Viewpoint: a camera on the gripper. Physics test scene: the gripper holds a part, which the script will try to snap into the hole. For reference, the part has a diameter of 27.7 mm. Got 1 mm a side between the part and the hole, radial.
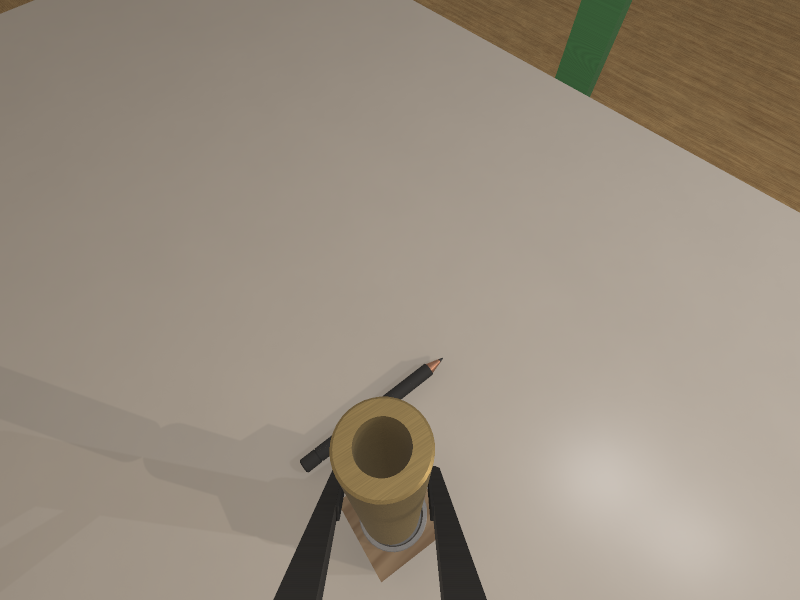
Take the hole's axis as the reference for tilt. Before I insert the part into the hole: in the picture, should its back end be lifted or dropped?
Dropped
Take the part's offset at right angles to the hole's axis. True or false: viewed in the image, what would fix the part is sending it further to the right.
True
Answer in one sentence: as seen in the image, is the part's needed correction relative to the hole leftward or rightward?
Its needed correction is rightward.
